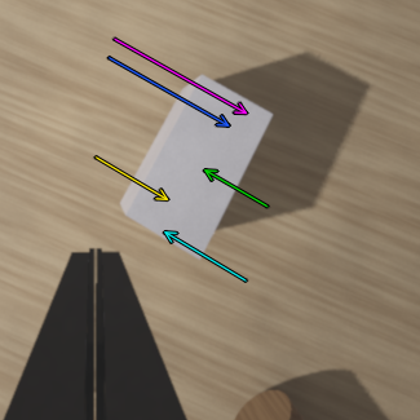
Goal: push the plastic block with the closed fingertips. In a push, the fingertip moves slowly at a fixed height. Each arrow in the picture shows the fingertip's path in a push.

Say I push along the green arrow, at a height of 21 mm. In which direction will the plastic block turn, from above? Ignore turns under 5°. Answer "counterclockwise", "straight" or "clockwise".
straight
